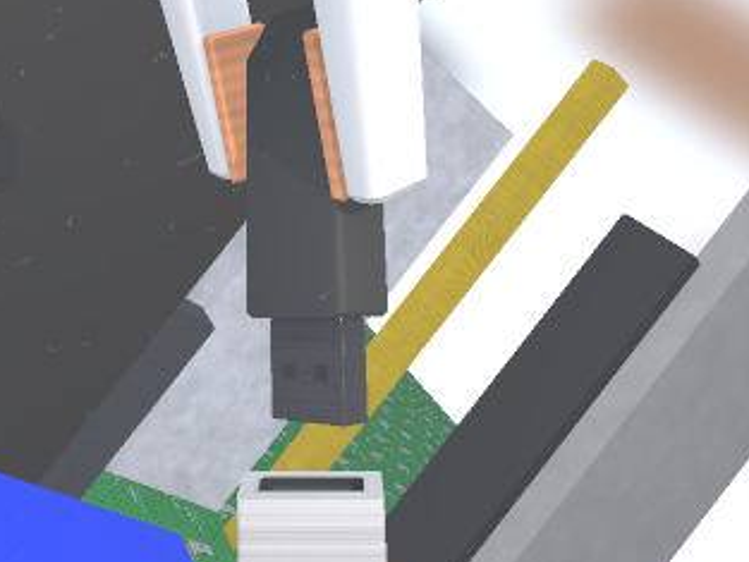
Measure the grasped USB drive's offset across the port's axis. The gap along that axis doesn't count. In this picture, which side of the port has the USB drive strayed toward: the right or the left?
It has strayed toward the right.
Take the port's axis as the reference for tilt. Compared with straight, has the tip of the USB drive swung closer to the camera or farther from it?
closer
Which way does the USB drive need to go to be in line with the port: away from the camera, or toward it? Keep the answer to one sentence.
It needs to go toward the camera.
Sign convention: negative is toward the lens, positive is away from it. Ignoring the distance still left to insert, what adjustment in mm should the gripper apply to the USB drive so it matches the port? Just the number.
-1.2
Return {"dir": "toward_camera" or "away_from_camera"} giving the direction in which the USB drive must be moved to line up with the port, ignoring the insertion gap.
{"dir": "toward_camera"}
